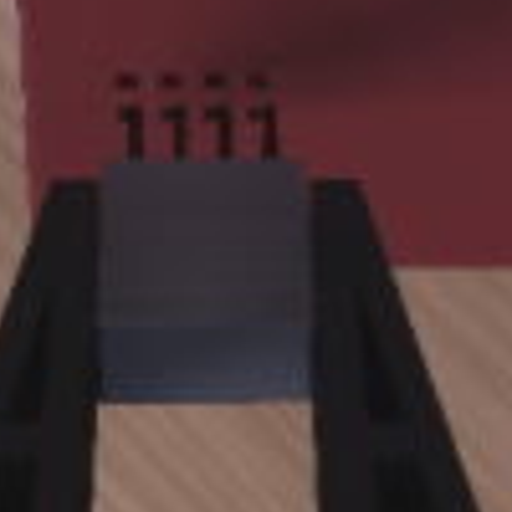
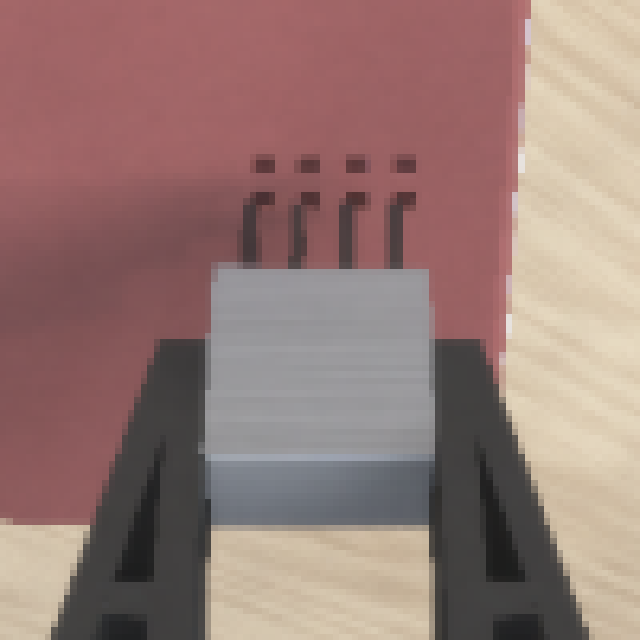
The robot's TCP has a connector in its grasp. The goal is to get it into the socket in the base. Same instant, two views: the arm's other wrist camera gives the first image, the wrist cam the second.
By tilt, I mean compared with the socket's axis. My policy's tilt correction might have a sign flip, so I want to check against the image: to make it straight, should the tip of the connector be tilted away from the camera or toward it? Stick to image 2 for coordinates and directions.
The tip should be tilted away from the camera.
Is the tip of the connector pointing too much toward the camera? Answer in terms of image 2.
Yes
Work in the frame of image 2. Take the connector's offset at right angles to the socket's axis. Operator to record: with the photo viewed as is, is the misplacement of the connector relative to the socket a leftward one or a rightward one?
Leftward
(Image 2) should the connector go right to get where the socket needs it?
yes
